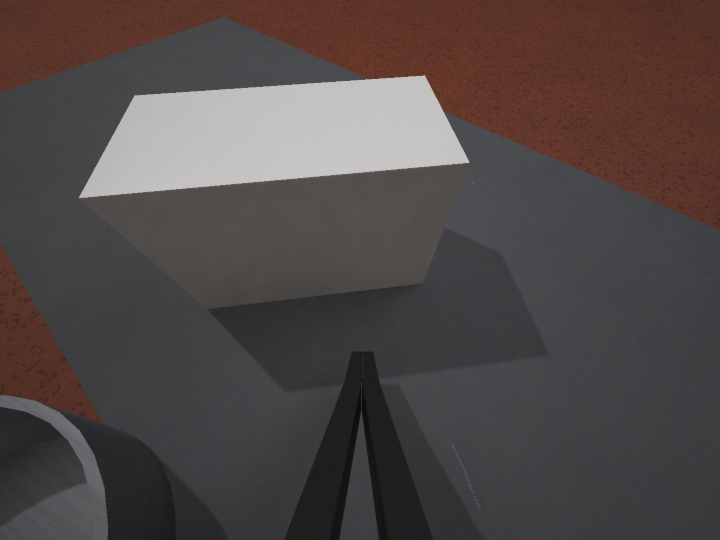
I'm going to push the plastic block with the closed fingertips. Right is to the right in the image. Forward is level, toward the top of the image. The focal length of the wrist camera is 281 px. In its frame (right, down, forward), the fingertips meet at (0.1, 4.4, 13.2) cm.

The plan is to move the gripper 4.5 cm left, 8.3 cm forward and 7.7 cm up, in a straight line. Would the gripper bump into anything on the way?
Yes

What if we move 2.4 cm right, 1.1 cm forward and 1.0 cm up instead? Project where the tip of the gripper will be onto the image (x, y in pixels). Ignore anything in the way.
(414, 334)

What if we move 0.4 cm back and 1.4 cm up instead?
(362, 367)

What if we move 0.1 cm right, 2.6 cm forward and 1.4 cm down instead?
(364, 322)

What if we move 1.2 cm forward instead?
(362, 338)
